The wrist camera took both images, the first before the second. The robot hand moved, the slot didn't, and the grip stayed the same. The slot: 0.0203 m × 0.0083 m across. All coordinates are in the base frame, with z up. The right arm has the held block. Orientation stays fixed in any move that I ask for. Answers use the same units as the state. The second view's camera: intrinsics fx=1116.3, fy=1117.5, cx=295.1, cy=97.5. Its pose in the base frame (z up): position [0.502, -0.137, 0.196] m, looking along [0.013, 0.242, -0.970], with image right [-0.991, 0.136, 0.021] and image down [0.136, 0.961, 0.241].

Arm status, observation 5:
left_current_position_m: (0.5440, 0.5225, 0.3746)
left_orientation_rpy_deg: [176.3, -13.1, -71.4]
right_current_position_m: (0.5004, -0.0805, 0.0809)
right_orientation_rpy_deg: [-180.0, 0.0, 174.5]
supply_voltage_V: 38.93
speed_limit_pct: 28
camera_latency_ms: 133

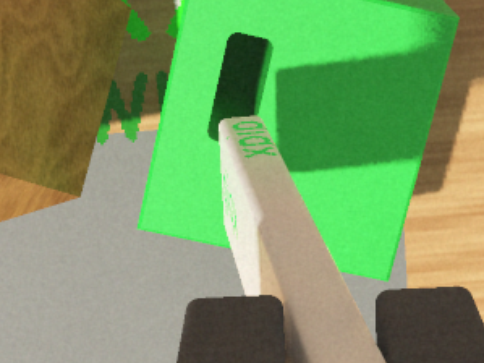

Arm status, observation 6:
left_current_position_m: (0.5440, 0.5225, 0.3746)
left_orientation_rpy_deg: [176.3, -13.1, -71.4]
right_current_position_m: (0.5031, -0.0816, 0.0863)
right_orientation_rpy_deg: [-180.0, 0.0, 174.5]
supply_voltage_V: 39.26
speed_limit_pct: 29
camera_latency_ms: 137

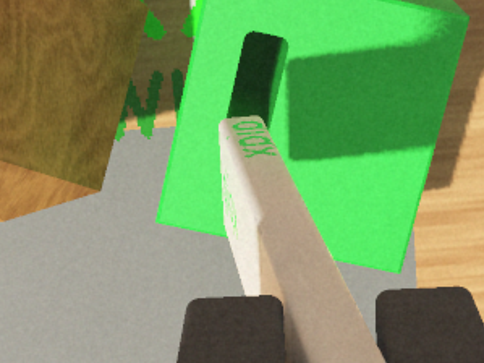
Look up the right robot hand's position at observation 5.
(0.5004, -0.0805, 0.0809)

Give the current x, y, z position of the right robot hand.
(0.5031, -0.0816, 0.0863)

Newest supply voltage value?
39.26 V
